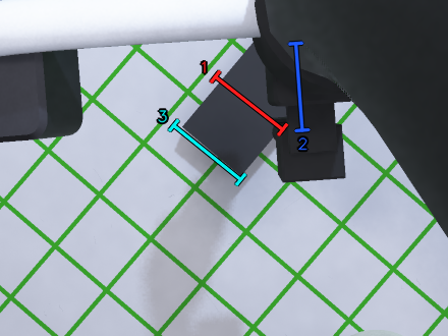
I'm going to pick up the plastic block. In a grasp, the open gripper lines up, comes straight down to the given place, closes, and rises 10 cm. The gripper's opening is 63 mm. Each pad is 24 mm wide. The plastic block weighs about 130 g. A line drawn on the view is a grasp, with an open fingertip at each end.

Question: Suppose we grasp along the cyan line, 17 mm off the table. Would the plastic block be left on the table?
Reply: No
